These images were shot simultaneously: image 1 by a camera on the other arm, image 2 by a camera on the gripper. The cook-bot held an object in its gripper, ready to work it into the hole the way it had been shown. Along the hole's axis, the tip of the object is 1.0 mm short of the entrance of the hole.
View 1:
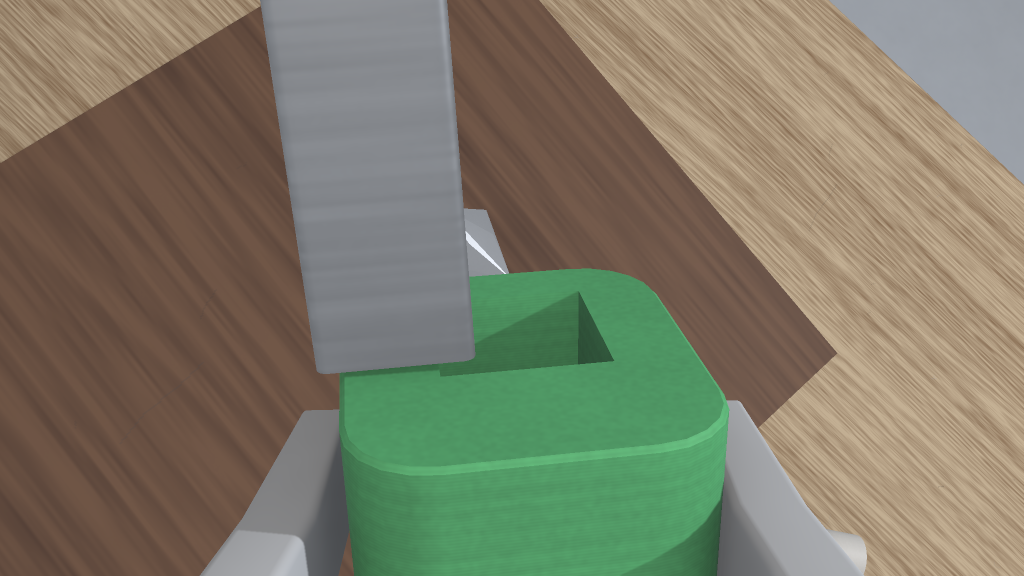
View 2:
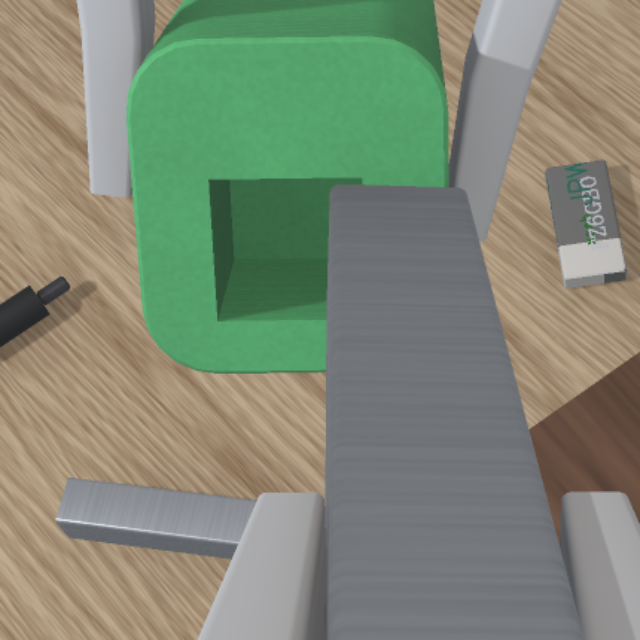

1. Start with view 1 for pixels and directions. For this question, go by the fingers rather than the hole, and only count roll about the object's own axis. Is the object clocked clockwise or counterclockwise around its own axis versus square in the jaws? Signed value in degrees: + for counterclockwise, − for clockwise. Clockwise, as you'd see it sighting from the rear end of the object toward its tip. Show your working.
Across its tip, its midline runs from (321, 338) to (471, 325)
Square in the fingers, that would run from (321, 340) to (471, 323)
So it's rolled about 3° clockwise
=> -3

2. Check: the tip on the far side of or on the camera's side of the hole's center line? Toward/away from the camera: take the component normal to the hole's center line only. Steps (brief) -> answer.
View 1: tip at (397, 331), hole at (515, 330)
View 2: tip at (396, 250), hole at (288, 250)
Let g be the gap along the axis, d the offset away from view 1's camera, and s the offset to the right in view 1
s ≈ -11.9 mm
In view 1 it looks 0.1 mm out along the axis: 0.9 g + 0.44 d + 0.03 s = 0.1
In view 2 it looks -2.1 mm out along the axis: 0.35 g + 0.93 d + 0.12 s = -2.1
Solving: g = 1.1 mm, d = -1.1 mm
=> Camera's side

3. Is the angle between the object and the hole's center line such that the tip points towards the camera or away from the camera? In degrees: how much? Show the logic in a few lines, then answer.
If it were straight, the object would be seen about 64° from end-on
It's seen about 64° from end-on
Its rear end leans 64 - 64 = 0°
=> 0 degrees

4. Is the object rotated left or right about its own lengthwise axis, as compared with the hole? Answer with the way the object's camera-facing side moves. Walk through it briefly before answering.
Across its tip, its midline runs from (321, 338) to (471, 325)
Matched to the hole, that would run from (321, 340) to (471, 323)
So it's rolled about 3° left
=> Left
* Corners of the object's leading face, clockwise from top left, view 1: (327, 307), (467, 294), (476, 360), (315, 375)
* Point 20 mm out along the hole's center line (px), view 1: (511, 140)
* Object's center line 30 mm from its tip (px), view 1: (362, 28)
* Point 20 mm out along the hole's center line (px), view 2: (275, 320)
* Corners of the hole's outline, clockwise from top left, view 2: (208, 179), (362, 177), (365, 319), (217, 321)
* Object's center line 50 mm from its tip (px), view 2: (420, 465)
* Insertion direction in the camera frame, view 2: [-0.01, -0.38, 0.93]
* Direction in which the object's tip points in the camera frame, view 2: [-0.04, -0.38, 0.92]
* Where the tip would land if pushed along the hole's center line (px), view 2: (396, 247)
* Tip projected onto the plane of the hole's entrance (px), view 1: (397, 341)

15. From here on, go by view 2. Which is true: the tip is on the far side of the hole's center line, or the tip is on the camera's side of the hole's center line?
Camera's side
